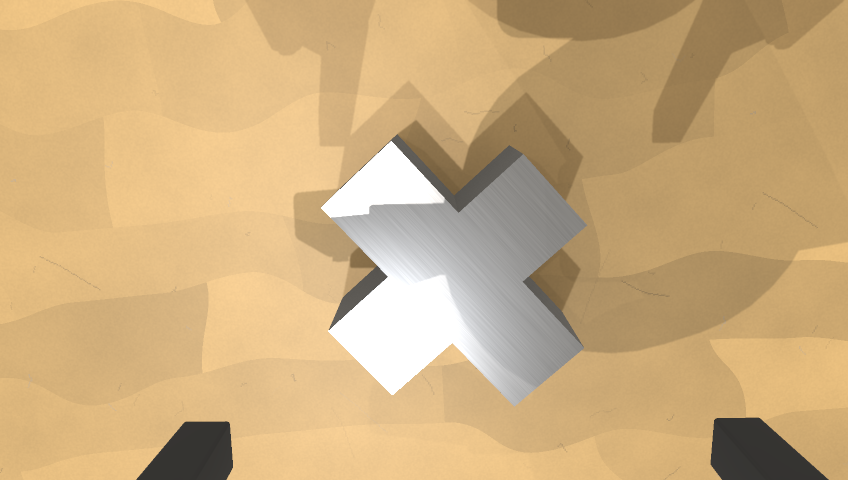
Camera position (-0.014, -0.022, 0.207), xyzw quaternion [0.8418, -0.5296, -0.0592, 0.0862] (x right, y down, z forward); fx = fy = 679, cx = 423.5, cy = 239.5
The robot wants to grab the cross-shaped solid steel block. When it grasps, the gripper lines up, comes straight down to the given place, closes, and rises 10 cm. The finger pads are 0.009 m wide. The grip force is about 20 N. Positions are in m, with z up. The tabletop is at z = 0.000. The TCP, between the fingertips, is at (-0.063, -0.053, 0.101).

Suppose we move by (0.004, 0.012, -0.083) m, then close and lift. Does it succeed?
Yes.

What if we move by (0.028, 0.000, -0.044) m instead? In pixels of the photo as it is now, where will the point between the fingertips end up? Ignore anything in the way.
(514, 244)

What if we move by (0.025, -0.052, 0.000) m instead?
(809, 444)

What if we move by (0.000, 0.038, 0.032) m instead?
(205, 453)

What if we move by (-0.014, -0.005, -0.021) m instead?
(458, 459)

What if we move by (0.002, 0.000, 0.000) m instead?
(475, 435)

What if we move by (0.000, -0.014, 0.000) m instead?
(544, 476)

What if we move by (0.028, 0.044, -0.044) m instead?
(336, 159)
